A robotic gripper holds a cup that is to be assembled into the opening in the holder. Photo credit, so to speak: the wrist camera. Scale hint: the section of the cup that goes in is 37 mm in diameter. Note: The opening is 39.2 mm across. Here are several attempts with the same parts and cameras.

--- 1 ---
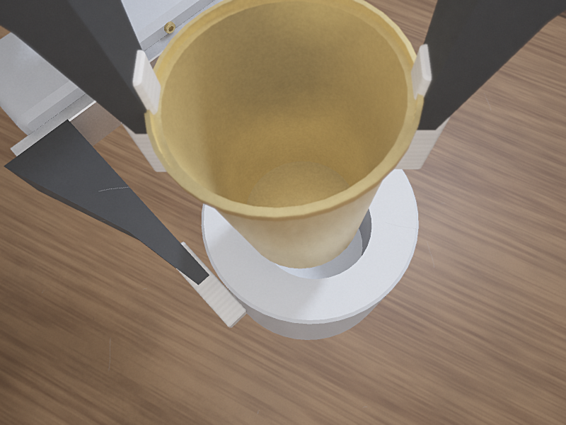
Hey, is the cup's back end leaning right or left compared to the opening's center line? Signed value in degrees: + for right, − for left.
-4

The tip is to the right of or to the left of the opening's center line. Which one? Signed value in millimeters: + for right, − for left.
-4.5

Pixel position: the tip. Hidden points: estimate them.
(300, 211)

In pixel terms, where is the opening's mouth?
(314, 222)

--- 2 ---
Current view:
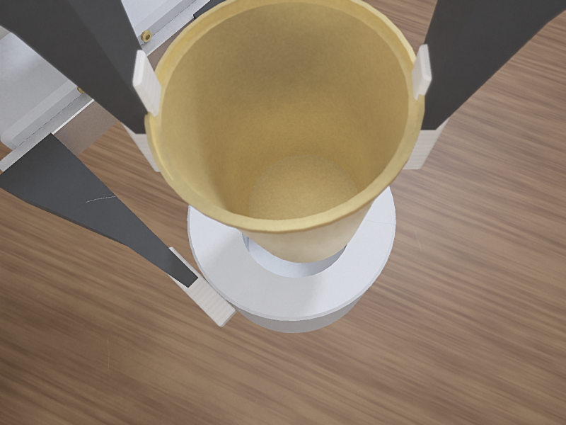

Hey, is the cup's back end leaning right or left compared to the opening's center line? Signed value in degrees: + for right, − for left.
-4

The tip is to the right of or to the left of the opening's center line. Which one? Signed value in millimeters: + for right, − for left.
2.6

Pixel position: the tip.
(303, 205)

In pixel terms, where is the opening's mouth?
(295, 223)
